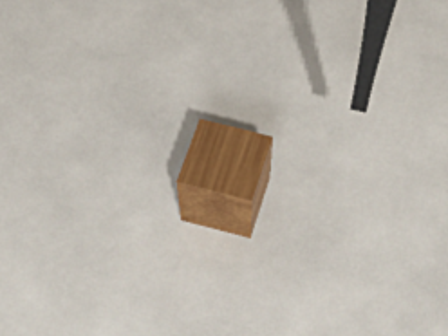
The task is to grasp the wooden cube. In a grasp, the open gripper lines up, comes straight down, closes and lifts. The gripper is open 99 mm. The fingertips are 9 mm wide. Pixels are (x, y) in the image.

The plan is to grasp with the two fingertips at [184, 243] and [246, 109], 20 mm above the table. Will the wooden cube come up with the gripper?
Yes.
